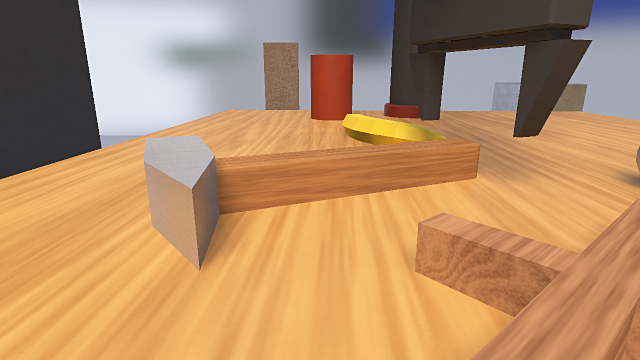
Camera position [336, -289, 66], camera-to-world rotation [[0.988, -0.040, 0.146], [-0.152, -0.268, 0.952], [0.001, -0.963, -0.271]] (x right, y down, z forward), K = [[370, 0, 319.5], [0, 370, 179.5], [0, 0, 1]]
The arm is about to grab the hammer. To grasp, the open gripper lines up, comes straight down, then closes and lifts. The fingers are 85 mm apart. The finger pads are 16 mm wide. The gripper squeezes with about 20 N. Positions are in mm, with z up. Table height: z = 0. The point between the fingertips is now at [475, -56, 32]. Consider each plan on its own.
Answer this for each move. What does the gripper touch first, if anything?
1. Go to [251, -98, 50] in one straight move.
Nothing
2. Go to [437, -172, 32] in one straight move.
Nothing
